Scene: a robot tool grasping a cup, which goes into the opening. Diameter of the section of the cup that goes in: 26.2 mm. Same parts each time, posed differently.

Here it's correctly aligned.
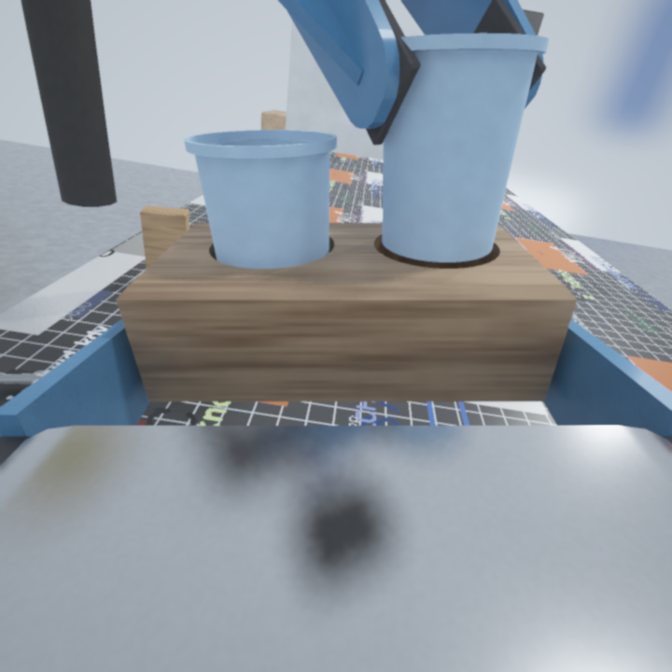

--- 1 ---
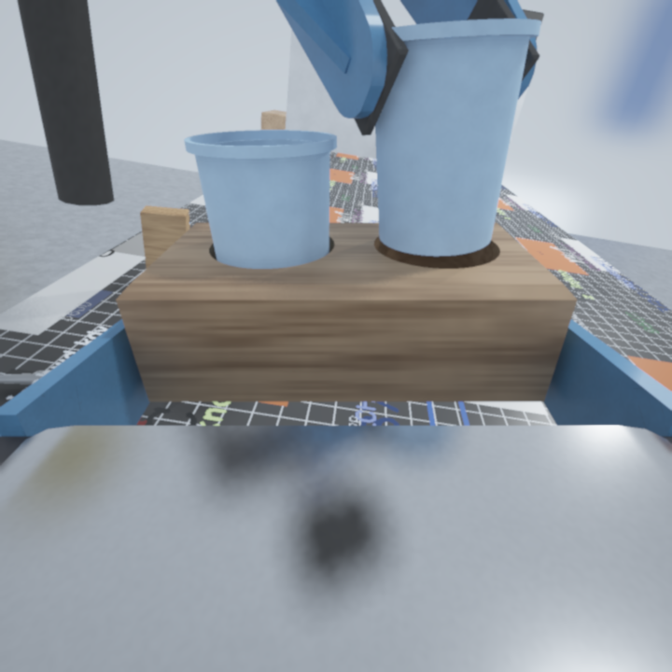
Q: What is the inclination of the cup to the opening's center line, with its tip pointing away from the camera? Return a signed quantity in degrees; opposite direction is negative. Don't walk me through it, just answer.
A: 2
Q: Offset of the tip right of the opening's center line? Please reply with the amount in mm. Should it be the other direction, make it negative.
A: -0.7
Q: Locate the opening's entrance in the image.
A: (435, 244)
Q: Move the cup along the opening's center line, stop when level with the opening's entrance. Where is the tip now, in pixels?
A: (432, 245)

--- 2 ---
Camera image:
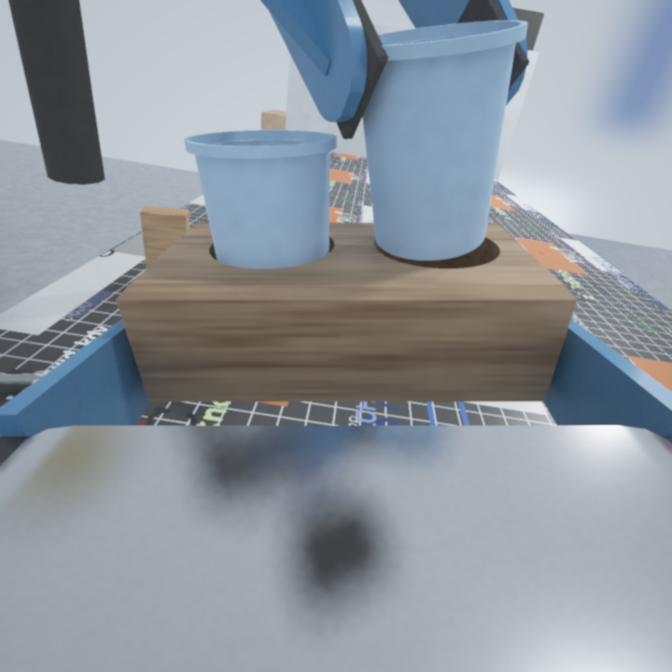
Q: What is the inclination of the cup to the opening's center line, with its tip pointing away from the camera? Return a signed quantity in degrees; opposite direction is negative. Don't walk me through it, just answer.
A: 9
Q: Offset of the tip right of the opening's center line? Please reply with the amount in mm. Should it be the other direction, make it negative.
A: -1.9
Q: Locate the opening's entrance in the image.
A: (435, 244)
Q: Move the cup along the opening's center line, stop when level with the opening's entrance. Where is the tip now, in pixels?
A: (427, 242)

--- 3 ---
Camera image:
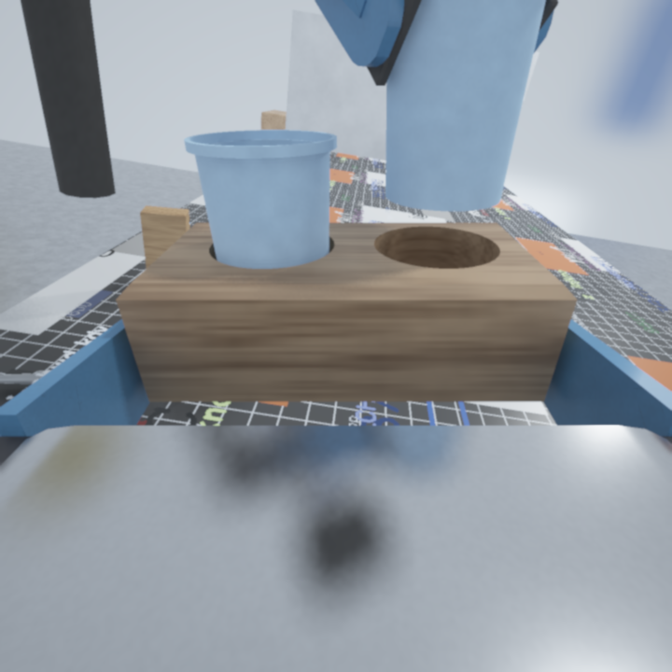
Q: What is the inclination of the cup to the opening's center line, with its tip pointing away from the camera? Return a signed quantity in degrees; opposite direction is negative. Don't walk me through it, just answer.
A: 0
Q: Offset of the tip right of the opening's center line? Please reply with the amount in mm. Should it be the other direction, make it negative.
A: 0.0
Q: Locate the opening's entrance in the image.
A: (435, 244)
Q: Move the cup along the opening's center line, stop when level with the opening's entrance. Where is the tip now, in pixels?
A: (436, 242)

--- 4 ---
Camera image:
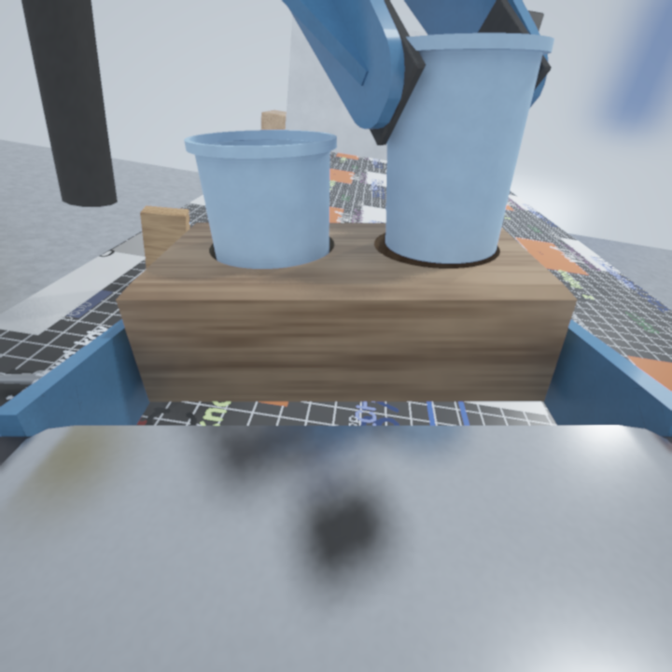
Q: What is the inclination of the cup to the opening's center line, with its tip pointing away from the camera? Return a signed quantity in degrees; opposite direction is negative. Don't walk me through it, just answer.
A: 0
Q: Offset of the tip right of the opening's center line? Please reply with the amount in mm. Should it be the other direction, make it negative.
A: 0.9
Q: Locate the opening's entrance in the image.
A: (435, 244)
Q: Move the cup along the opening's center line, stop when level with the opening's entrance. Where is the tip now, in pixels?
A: (439, 245)

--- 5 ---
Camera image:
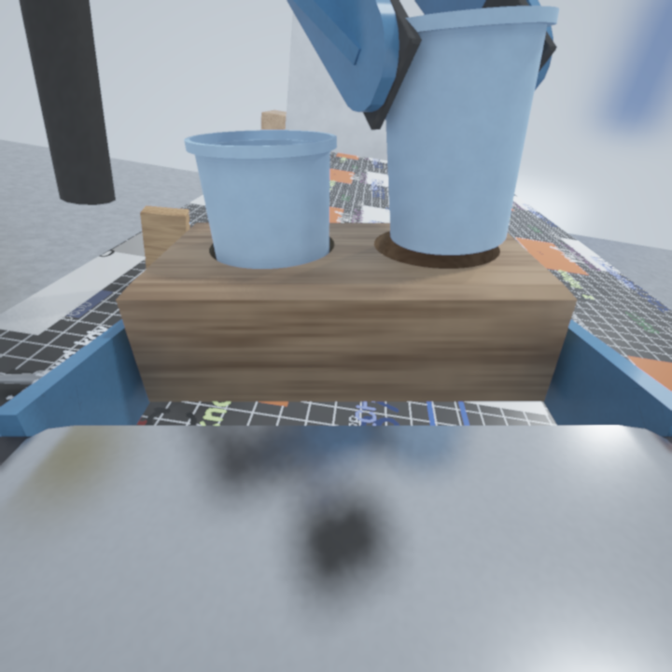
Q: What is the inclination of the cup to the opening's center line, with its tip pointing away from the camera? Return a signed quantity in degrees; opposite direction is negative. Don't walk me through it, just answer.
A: 2
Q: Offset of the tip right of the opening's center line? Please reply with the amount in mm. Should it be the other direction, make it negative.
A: 2.2
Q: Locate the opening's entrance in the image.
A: (435, 244)
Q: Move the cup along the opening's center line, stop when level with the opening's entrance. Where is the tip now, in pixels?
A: (444, 248)

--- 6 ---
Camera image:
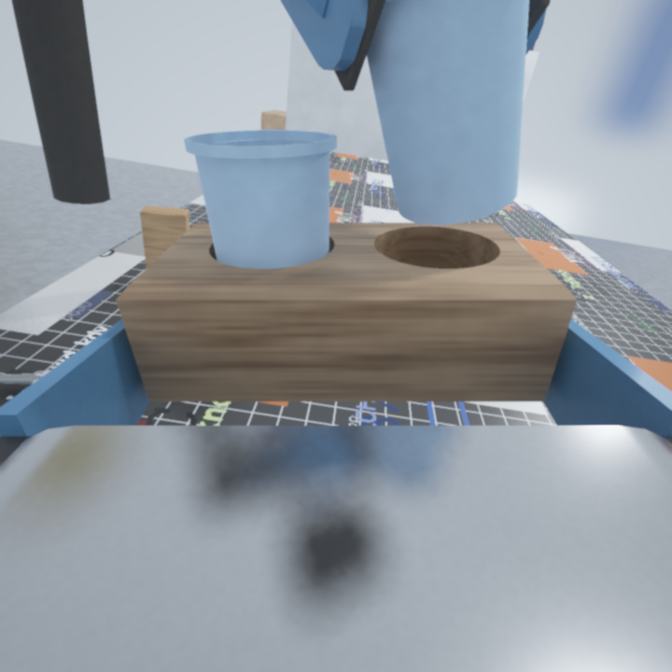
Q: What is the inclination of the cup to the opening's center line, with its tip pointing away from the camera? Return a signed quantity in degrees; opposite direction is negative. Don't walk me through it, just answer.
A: 10
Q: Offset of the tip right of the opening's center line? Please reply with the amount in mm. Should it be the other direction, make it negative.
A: 3.1
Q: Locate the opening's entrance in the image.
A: (435, 244)
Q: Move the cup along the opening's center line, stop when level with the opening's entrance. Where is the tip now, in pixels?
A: (448, 246)

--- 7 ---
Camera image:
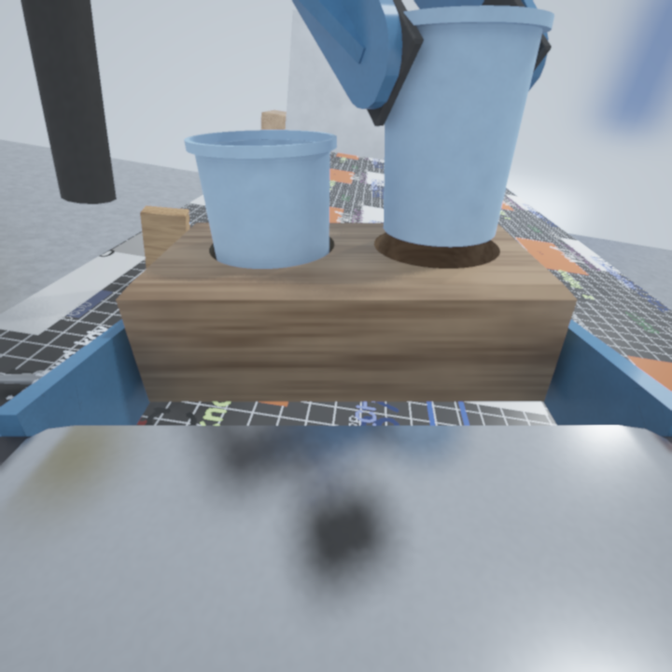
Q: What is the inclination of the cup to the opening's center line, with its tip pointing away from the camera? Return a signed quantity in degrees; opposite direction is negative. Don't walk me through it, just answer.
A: 0
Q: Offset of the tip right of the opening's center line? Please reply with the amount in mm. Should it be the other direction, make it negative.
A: 0.1
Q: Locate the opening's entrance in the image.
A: (435, 244)
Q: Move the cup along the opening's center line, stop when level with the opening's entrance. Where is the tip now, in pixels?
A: (436, 244)
